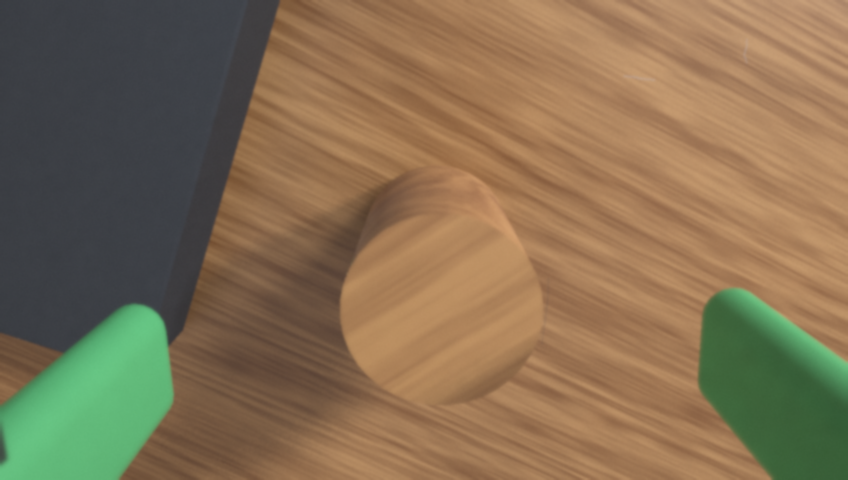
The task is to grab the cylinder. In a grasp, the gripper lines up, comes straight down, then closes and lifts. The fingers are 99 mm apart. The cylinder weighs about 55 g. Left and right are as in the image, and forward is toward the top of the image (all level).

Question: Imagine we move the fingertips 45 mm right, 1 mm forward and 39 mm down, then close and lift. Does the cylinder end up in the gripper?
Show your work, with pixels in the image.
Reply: Open fingertips: [414, 291] and [829, 279]
Their height above the table: 42 mm
Way in: a finger hits the cylinder at [377, 371].
Answer: No.

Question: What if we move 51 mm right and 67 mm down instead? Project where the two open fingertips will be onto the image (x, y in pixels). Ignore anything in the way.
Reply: [435, 262] and [792, 252]

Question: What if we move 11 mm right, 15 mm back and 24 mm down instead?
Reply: [263, 378] and [701, 367]

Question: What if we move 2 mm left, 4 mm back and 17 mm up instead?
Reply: [127, 421] and [720, 405]

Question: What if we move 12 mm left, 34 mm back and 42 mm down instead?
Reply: [191, 416] and [577, 406]

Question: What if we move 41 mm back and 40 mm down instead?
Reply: [238, 446] and [625, 435]

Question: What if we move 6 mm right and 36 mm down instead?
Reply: [250, 298] and [668, 286]
